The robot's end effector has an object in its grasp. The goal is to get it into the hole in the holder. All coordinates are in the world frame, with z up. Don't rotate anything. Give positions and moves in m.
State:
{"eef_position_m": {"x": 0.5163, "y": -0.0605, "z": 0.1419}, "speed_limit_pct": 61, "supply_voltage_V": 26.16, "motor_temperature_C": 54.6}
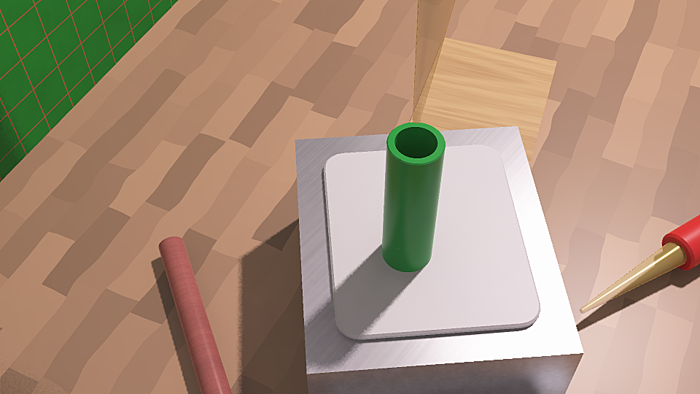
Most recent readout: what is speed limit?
61%
